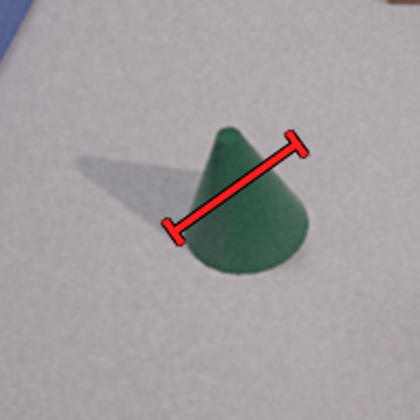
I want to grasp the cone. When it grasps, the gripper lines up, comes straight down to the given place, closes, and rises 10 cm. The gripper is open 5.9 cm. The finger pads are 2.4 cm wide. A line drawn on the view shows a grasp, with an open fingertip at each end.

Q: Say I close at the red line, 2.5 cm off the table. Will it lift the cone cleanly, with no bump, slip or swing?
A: Yes.
